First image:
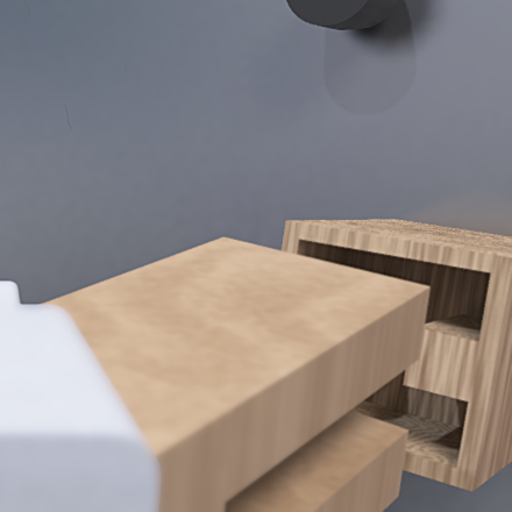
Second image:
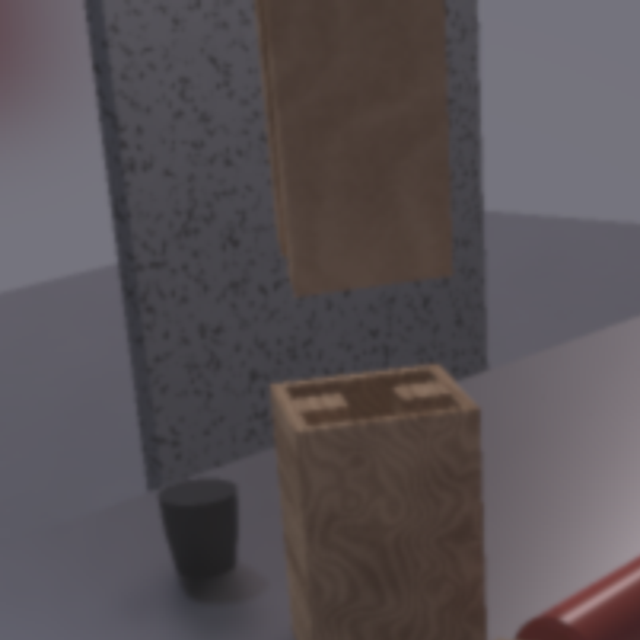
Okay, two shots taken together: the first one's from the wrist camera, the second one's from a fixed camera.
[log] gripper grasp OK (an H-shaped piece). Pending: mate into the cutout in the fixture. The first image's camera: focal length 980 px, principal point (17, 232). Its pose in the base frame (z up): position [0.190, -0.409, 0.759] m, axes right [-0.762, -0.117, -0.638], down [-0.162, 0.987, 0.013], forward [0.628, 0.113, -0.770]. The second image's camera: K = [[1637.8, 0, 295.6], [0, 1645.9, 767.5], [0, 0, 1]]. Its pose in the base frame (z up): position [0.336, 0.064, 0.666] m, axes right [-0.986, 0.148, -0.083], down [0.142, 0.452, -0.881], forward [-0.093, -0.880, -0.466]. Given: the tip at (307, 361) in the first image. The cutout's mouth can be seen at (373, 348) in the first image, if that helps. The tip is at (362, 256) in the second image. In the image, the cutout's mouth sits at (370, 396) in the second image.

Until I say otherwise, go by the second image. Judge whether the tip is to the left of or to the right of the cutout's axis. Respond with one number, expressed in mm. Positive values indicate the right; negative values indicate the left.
0
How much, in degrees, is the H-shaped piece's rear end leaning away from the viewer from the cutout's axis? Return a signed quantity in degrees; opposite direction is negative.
-11
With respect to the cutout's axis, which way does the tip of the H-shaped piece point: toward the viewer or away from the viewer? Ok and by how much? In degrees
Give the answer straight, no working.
Away, 11°
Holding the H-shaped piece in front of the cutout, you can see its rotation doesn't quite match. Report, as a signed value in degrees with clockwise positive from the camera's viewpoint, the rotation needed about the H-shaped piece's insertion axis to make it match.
-2 degrees
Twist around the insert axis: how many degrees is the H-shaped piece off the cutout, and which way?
2°, clockwise
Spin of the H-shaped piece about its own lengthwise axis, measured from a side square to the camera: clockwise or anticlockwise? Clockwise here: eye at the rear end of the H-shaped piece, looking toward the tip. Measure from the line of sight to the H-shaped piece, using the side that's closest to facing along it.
Anticlockwise
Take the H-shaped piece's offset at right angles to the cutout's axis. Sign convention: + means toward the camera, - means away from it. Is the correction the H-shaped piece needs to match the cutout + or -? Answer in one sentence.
The correction is +.
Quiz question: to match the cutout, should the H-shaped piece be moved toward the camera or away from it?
Toward it
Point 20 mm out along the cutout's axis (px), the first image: (338, 358)
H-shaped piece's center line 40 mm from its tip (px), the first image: (191, 432)
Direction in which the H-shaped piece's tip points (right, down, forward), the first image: [0.68, -0.19, 0.71]
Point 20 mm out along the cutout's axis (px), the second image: (365, 321)
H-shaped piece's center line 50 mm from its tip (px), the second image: (348, 55)
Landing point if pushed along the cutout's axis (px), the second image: (370, 394)
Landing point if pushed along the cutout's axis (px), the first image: (376, 342)
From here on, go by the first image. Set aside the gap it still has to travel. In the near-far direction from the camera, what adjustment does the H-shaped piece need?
Move it farther from the camera.
